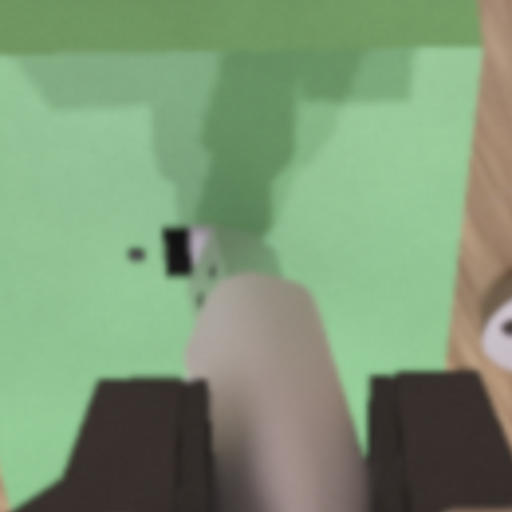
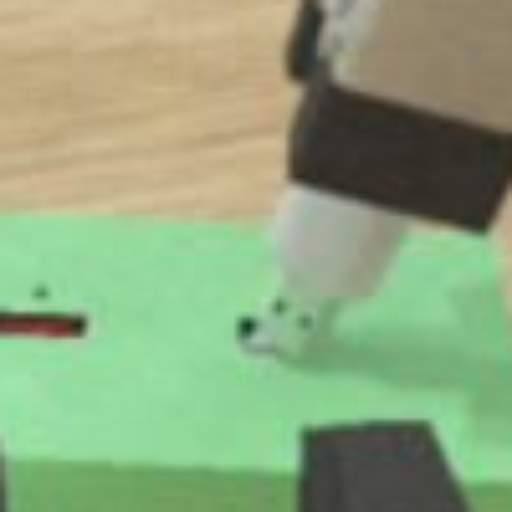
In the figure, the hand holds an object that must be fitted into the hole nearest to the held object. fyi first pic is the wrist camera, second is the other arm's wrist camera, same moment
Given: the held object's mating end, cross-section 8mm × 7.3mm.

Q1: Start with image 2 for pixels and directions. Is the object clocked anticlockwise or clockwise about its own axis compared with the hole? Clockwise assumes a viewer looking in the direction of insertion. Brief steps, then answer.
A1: Across its tip, its midline runs from (260,315) to (317,350)
Matched to the hole, that would run from (256,323) to (320,342)
So it's rolled about 24° clockwise
Answer: Clockwise
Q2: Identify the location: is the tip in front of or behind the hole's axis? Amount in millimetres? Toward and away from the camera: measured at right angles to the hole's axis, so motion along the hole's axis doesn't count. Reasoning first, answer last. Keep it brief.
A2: Image 2: tip at (288,333), hole at (273,335)
Image 1: tip at (232,261), hole at (201,252)
Let g be the gap along the axis, d the offset away from image 2's camera, and s the offset to the right in image 2
s ≈ 1.7 mm
In image 2 it looks 0.5 mm out along the axis: 0.84 g + 0.55 d = 0.5
In image 1 it looks 3.1 mm across the axis (right is positive): -1.0 d - 0.02 s = 3.1
Solving: g = 2.6 mm, d = -3.1 mm
Answer: In front, 3.1 mm
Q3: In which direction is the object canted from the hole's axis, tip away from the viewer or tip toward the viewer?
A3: Away
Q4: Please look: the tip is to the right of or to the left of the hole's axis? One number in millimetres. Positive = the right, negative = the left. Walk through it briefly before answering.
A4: Tip at (288,333), hole at (273,335)
Gap along the axis ≈ 2.7 mm
Pushed straight in, it lands at (287,351)
Its miss has a component of 14.5 px to the right
Scale that way ≈ 8.3 px/mm
Offset = 14.5 / 8.3 = 1.7 mm
Answer: 1.7
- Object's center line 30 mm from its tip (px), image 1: (280,451)
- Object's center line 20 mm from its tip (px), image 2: (349,209)
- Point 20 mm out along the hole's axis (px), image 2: (282,191)
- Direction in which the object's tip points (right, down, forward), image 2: [-0.30, 0.68, 0.67]
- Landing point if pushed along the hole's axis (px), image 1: (232,241)
